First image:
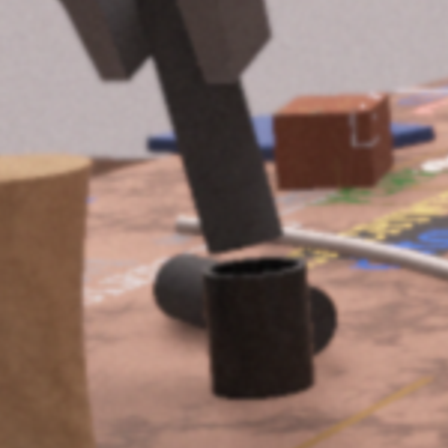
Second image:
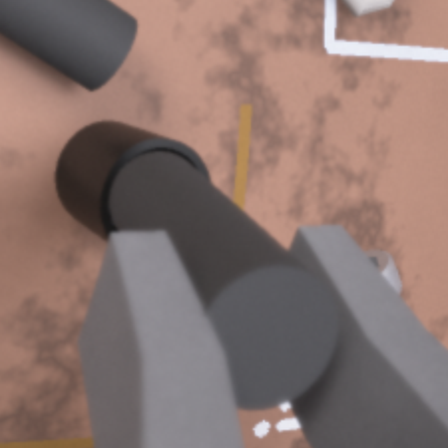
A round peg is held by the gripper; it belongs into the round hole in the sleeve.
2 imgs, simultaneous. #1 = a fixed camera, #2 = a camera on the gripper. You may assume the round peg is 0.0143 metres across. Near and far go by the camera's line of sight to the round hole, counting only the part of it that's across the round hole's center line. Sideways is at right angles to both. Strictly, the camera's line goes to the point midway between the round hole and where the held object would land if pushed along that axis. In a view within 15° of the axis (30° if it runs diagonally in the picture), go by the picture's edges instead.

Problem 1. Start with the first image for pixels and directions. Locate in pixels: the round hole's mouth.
(254, 266)
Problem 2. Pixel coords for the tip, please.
(246, 243)
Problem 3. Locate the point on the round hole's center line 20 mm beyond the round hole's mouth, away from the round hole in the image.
(246, 157)
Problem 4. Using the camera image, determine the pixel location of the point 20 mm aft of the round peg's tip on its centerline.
(216, 138)
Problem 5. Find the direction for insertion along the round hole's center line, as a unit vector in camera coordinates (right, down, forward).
[0.04, 0.99, 0.16]
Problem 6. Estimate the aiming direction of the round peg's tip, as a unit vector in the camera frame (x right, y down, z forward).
[0.24, 0.96, 0.14]
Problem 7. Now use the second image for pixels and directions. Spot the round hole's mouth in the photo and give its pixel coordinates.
(158, 201)
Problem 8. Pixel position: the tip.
(156, 200)
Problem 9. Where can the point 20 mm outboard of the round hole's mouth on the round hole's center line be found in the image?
(218, 232)
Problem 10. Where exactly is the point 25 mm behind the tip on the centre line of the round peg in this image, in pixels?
(200, 253)
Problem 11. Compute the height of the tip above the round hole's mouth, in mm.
3.9 mm
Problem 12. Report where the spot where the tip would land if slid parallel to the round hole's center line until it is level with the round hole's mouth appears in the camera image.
(146, 194)
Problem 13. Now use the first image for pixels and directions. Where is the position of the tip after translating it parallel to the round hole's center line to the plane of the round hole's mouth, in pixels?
(247, 264)
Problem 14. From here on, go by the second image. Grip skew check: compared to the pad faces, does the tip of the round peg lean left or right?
right
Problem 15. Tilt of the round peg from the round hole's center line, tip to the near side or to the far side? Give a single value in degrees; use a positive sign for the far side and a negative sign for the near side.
+9.0
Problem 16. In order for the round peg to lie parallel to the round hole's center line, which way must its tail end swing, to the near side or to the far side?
far side
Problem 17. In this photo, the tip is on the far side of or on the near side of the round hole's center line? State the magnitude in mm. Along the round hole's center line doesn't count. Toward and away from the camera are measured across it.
near side, 2.2 mm
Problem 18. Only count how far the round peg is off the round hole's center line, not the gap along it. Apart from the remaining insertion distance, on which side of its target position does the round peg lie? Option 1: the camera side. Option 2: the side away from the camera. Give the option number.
1
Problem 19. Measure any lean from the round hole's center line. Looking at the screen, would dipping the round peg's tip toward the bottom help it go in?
Yes
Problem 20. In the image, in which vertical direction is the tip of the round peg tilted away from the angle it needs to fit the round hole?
Up
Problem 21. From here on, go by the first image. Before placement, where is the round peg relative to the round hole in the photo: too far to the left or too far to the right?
It's too far to the left.
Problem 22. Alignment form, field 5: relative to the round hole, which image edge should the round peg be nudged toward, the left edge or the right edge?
Right edge
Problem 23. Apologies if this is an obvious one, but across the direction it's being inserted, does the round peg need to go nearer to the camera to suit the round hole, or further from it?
nearer
